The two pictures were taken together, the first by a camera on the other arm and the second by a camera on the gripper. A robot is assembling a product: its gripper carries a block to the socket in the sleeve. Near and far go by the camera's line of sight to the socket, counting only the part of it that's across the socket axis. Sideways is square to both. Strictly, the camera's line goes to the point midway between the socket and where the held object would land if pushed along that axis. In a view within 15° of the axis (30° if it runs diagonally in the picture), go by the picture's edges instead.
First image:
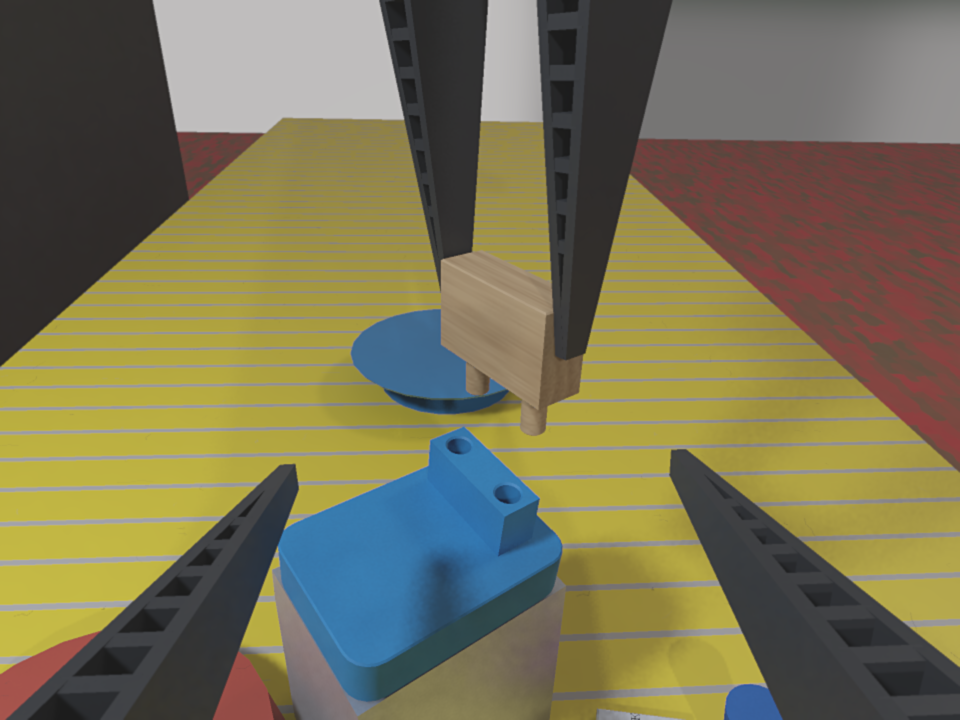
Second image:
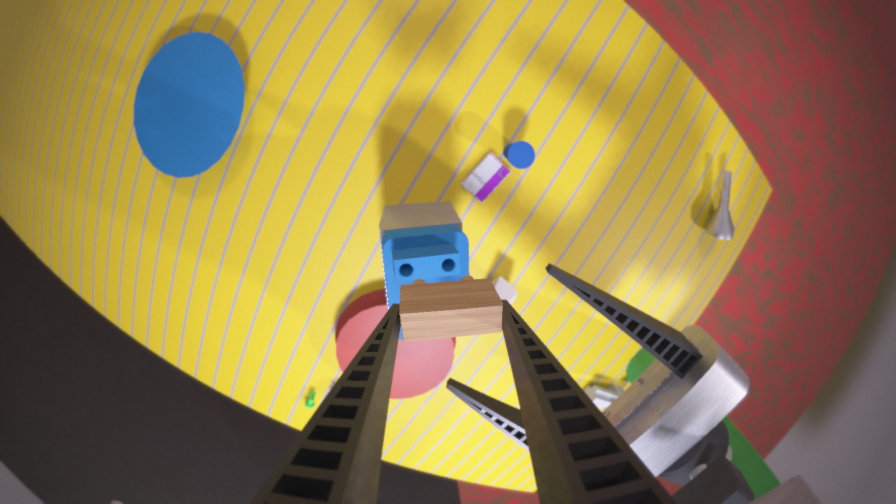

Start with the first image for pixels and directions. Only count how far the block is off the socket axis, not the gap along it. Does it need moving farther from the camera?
Yes.
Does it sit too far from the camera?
No.
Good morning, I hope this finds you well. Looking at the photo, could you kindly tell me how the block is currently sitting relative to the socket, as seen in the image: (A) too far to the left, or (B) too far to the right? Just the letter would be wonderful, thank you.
B
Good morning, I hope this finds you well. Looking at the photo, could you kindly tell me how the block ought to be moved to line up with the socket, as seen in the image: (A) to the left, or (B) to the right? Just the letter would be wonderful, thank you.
A
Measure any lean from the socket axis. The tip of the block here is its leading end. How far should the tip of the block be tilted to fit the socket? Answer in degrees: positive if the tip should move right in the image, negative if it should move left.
-5°
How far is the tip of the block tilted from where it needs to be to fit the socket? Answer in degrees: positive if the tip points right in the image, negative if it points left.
+5°
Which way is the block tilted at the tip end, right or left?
Right
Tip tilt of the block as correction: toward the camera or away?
As correction, the tip should be tilted 4° away from the camera.
